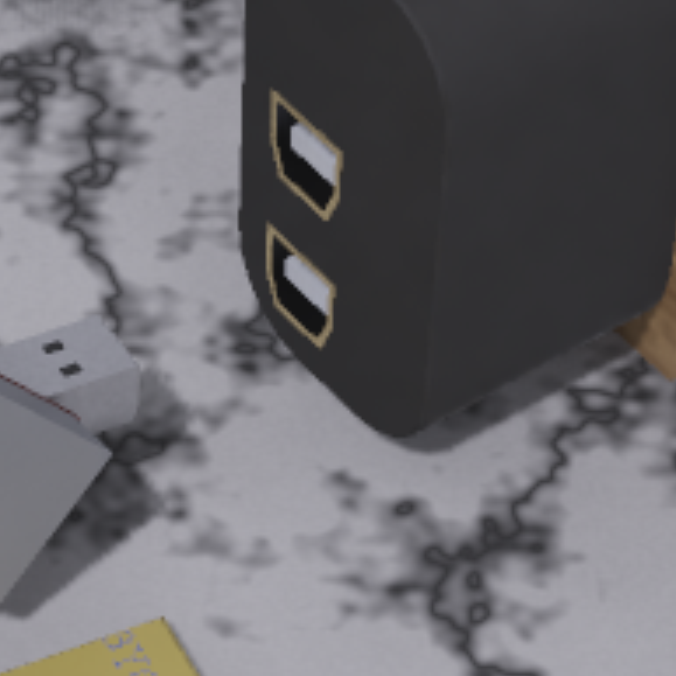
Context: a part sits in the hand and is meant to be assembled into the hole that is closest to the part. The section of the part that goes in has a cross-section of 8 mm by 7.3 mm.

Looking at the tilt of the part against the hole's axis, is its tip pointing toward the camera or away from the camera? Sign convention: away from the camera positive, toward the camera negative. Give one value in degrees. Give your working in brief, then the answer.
If it were straight, the part would be seen about 67° from end-on
It's seen about 71° from end-on
Its back end leans 71 - 67 = 4° away from the camera, so its tip points toward the camera
Answer: -4
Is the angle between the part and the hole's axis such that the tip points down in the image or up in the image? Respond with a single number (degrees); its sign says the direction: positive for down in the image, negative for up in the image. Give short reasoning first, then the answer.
Tip at (120,370)
10 mm back along its center line: (19,405)
If it were straight, that would be at (27,417)
The difference has a component of 14.3 px up in the image
At about 11.4 px/mm, that's 14.3 / 11.4 = 1.3 mm
Its back end leans asin(1.3 / 10) = 7° that way, so its tip points down in the image
Answer: 7
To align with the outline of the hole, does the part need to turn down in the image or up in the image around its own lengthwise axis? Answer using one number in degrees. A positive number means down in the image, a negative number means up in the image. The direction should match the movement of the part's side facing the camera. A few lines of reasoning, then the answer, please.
Across its tip, its midline runs from (119,338) to (121,401)
Matched to the hole, that would run from (121,341) to (120,399)
So it's rolled about 5° up in the image
Answer: 5
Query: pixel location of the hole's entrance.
(299,290)
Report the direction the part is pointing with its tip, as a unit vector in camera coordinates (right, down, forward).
[0.88, -0.32, 0.35]
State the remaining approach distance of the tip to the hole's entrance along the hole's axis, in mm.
19.8 mm
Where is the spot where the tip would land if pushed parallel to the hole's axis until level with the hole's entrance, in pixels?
(299,280)
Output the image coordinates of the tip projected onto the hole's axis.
(121,380)
